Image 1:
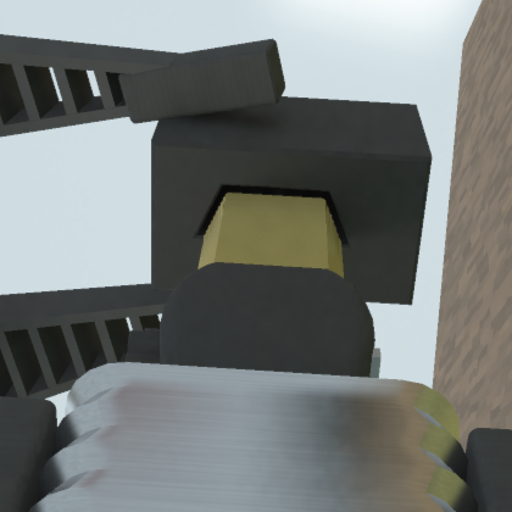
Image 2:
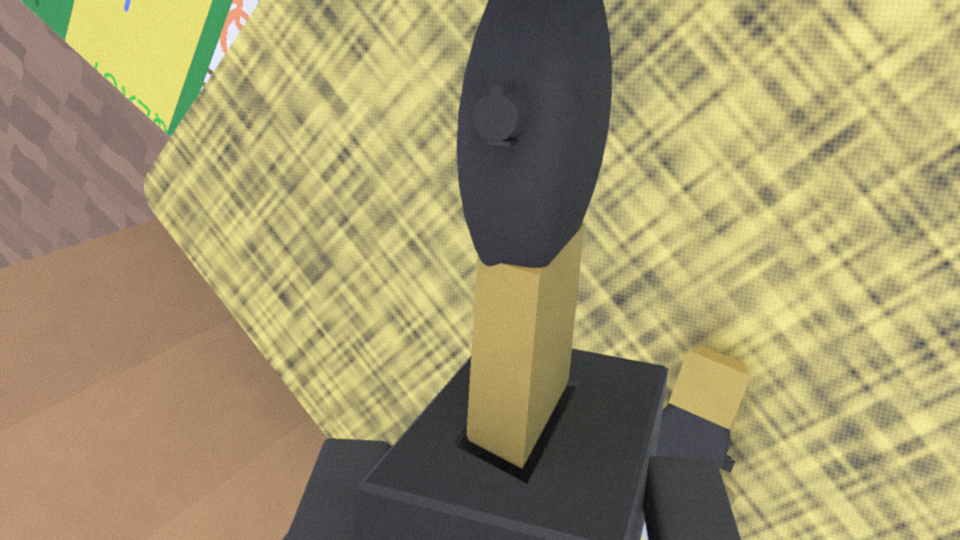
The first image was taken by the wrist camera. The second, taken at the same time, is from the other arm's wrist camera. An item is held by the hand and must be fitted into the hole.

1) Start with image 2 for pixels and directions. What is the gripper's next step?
It's lined up and straight, so push it straight in.
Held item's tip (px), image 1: (274, 215)
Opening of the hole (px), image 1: (274, 215)
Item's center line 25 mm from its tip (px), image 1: (270, 283)
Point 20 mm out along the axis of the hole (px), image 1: (271, 268)
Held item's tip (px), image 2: (517, 417)
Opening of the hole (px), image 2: (517, 418)
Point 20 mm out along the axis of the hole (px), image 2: (528, 289)
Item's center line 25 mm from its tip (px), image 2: (531, 253)
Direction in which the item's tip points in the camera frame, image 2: [-0.06, 0.95, 0.31]
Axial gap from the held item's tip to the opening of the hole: 0 mm
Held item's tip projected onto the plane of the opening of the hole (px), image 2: (517, 418)
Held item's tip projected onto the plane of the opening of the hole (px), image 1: (274, 215)
